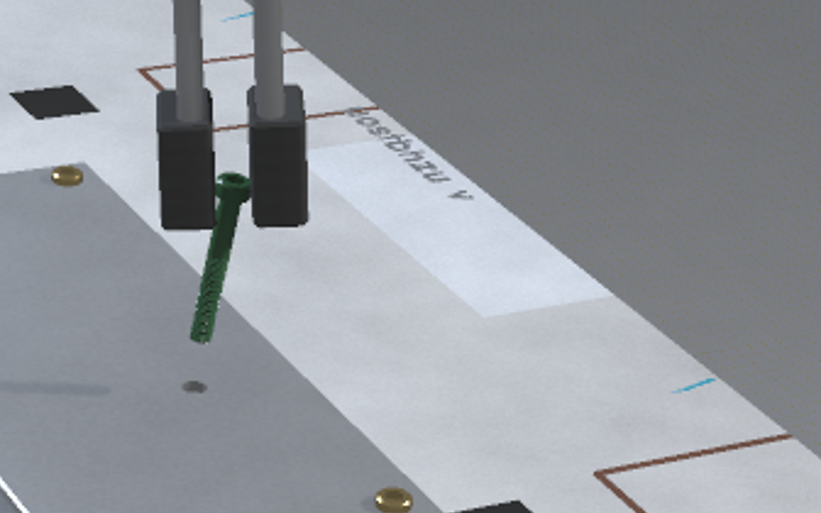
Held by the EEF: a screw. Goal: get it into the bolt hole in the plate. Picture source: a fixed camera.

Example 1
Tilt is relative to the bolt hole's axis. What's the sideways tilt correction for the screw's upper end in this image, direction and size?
Left, 7°

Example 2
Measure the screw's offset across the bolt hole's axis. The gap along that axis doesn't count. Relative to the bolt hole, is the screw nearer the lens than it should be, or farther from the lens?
Nearer

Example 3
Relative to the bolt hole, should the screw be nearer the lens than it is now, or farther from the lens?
Farther
